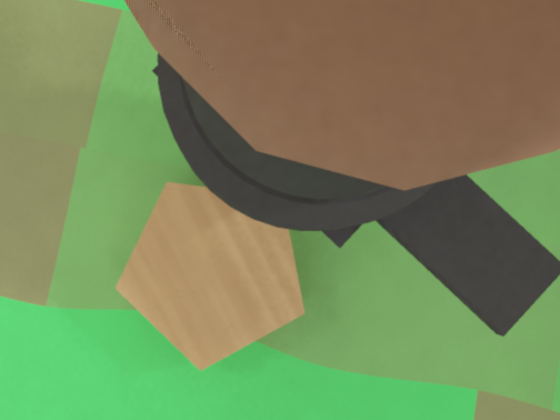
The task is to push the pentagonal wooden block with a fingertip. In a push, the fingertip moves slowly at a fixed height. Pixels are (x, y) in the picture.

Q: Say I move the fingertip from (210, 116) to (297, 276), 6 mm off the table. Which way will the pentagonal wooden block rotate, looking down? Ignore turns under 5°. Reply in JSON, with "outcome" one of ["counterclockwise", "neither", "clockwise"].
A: {"outcome": "clockwise"}

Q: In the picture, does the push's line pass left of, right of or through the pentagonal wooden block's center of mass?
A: Right of it

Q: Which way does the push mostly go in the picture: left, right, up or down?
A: down
